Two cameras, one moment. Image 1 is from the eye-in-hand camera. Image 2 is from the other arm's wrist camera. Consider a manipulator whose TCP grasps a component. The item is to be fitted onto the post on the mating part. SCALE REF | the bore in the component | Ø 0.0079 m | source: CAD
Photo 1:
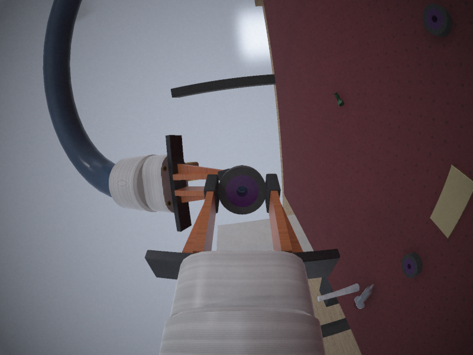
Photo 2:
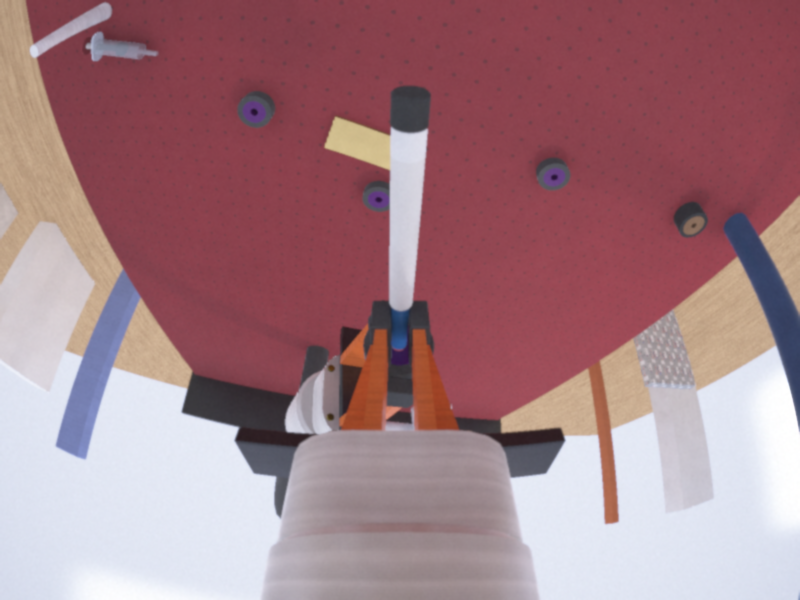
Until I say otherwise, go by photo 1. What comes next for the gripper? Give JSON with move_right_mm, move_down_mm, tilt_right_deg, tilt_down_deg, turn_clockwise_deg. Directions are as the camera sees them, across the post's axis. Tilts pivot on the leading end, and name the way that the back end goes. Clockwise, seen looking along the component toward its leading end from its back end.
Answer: {"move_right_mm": 0.0, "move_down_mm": 0.0, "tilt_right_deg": 0, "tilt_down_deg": 0, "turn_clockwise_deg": 0}
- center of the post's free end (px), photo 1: (242, 187)
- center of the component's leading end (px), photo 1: (242, 187)
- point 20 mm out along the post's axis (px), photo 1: (242, 194)
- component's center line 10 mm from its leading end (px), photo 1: (242, 190)
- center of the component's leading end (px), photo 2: (398, 343)
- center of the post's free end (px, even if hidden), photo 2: (398, 343)
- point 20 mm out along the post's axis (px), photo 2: (398, 361)
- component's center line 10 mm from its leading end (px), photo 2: (398, 352)
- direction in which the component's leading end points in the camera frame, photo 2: [0.03, -0.58, -0.81]
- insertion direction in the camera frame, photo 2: [0.03, -0.58, -0.81]
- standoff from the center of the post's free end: 0.1 mm
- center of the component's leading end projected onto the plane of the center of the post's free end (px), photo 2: (398, 343)
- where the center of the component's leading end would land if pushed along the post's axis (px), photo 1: (242, 187)

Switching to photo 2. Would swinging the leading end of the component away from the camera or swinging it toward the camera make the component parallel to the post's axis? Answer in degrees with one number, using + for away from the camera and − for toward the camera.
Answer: 0
